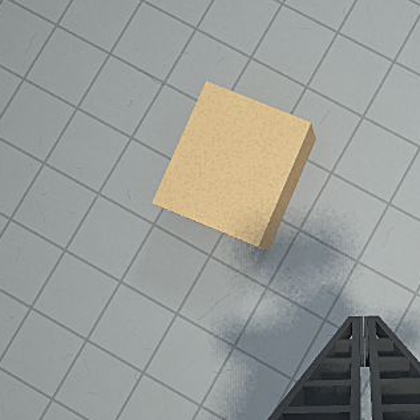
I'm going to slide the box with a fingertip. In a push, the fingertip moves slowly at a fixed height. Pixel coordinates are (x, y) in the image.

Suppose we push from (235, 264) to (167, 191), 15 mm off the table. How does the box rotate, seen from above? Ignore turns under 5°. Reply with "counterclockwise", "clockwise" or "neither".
clockwise
